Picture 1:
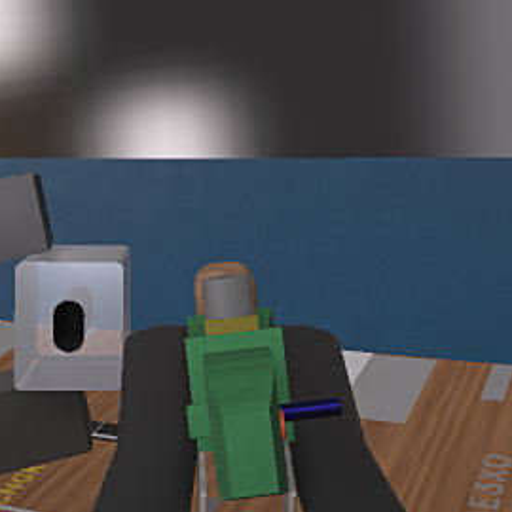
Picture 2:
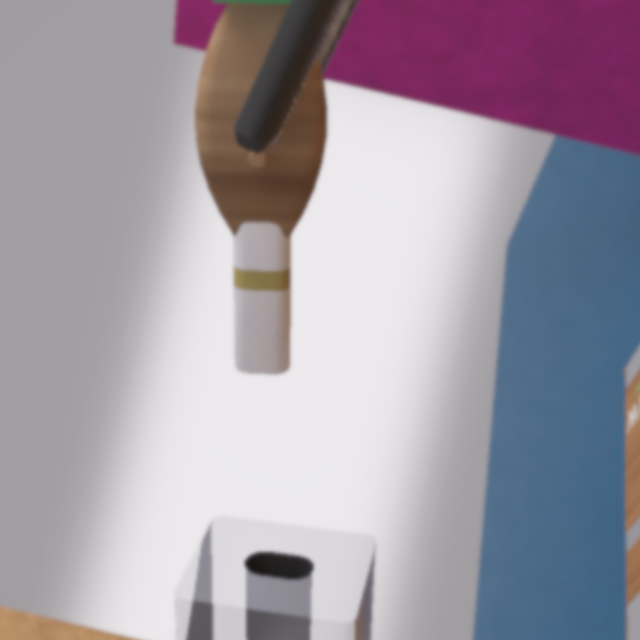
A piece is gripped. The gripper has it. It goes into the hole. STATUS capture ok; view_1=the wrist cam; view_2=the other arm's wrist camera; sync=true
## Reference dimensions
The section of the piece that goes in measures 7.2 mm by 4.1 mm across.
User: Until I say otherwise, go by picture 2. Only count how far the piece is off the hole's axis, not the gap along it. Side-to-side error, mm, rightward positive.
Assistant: -2.1 mm
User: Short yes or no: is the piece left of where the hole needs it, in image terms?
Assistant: Yes
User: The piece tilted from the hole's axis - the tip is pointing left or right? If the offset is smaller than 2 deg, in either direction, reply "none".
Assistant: none
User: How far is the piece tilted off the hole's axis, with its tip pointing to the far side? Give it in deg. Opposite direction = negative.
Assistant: 1
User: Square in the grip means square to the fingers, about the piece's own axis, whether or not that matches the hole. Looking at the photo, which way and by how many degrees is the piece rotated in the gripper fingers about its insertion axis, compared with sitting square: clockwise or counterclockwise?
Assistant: counterclockwise, 7°
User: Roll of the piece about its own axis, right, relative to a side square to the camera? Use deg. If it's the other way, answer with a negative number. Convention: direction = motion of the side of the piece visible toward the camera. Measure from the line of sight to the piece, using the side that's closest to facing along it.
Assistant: -7
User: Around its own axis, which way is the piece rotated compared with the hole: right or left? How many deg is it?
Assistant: 7 deg right
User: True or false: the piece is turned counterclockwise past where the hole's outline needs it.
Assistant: True
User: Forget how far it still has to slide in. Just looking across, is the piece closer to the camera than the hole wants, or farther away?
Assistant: farther away
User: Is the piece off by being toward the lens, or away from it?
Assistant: Away from the lens, 24.2 mm.
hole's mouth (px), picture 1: [68, 326]
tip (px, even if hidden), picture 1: [222, 290]
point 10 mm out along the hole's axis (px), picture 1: [61, 339]
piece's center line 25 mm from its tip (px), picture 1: [228, 322]
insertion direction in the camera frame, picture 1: [-0.04, 0.01, 1.00]
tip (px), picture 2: [262, 367]
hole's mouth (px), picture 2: [279, 565]
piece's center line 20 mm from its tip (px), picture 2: [262, 218]
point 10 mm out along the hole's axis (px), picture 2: [279, 487]
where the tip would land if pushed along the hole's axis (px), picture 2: [262, 456]
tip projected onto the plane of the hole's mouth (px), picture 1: [218, 277]
